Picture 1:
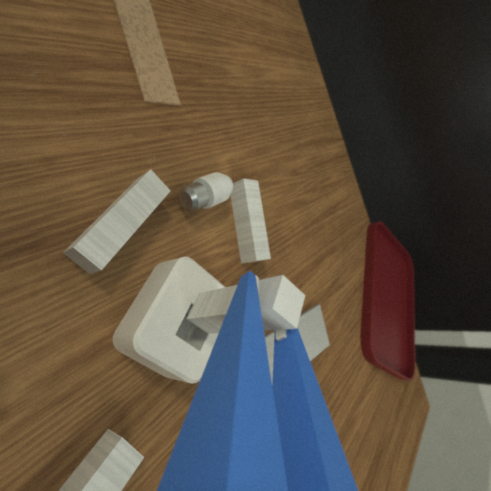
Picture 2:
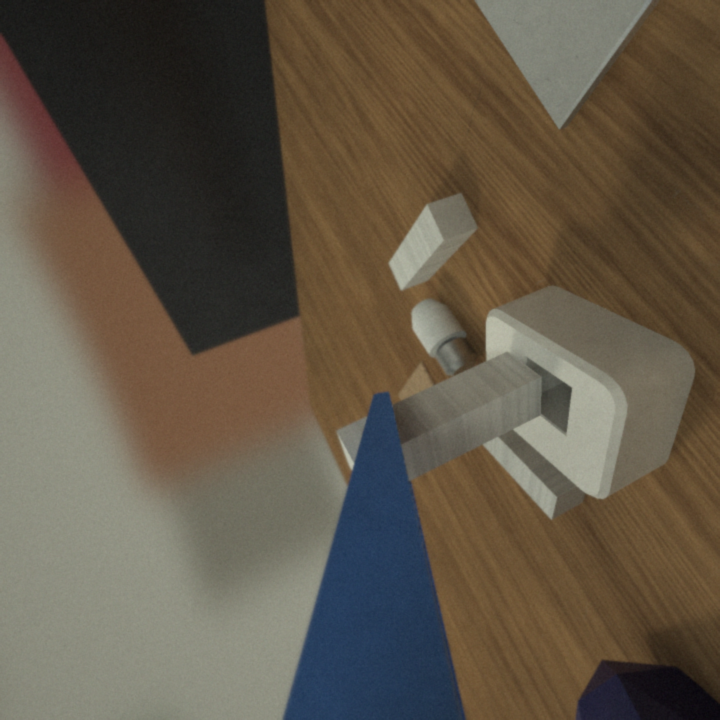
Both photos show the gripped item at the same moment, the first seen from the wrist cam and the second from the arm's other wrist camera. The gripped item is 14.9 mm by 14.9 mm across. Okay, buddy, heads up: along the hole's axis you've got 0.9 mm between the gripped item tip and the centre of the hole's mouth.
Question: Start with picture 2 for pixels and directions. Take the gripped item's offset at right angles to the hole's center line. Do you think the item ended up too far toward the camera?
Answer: No

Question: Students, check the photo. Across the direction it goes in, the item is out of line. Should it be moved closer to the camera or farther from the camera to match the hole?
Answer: Closer

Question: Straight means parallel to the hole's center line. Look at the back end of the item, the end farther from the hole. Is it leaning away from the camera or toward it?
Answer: Away

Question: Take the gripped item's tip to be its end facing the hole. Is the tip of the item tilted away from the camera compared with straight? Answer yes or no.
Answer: no

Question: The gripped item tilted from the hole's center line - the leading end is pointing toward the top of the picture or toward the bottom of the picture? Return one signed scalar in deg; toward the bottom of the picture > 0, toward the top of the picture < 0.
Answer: 0

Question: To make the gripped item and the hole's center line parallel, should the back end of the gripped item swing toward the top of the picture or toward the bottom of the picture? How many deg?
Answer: 0°
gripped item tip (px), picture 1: (203, 313)
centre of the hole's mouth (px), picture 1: (196, 327)
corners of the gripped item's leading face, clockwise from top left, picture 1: (198, 293), (219, 308), (208, 333), (186, 319)
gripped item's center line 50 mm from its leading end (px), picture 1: (276, 303)
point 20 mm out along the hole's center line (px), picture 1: (222, 327)
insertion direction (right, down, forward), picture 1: [-0.70, 0.17, 0.69]
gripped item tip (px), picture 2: (524, 382)
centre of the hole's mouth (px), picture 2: (545, 395)
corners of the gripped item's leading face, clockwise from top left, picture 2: (507, 351), (541, 376), (540, 415), (509, 388)
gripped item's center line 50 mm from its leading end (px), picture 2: (373, 455)
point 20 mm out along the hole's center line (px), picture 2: (486, 423)
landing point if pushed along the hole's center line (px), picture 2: (526, 381)
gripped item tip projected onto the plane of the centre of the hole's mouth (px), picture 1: (202, 313)

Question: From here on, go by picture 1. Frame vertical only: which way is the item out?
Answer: Toward the top
